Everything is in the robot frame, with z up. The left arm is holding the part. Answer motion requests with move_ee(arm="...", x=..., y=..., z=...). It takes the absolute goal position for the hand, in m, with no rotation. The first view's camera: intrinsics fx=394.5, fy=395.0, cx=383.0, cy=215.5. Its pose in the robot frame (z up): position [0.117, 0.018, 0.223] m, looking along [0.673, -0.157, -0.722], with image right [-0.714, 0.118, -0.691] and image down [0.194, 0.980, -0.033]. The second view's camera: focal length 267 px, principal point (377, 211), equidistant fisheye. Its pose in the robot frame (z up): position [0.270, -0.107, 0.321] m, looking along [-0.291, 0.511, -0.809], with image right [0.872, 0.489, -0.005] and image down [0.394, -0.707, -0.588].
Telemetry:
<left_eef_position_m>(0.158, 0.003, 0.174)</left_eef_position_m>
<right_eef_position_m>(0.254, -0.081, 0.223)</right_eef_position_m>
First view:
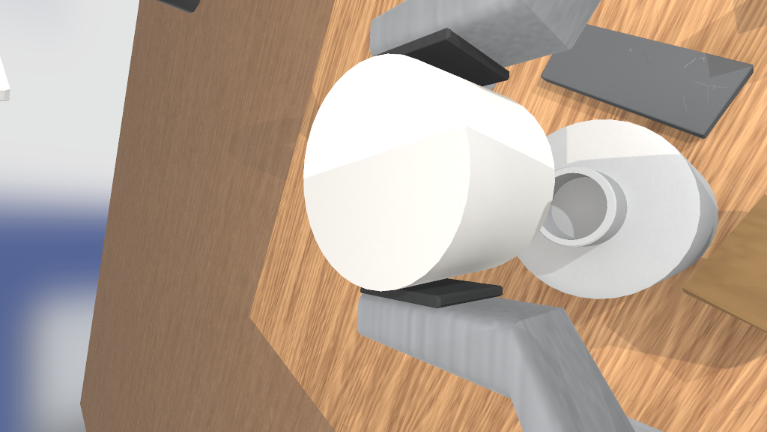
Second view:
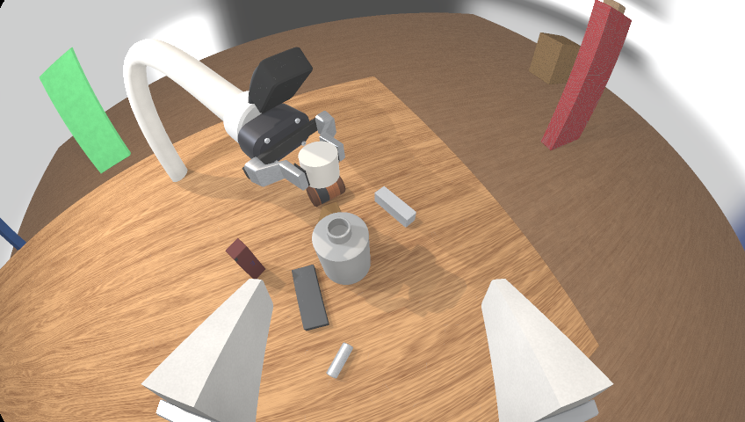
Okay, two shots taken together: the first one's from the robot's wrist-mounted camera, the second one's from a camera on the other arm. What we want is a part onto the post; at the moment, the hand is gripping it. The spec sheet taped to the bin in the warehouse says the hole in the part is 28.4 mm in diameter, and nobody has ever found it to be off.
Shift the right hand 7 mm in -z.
move_ee(arm="right", x=0.254, y=-0.081, z=0.216)
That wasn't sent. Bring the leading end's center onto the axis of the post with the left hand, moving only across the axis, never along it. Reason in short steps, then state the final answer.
Now at (0.158, 0.003, 0.174)
Move by (0.007, -0.001, 0.000)
x: 0.158 + 0.007 = 0.165
y: 0.003 - 0.001 = 0.002
z: 0.174 + 0.000 = 0.174
Final answer: move_ee(arm="left", x=0.165, y=0.002, z=0.174)
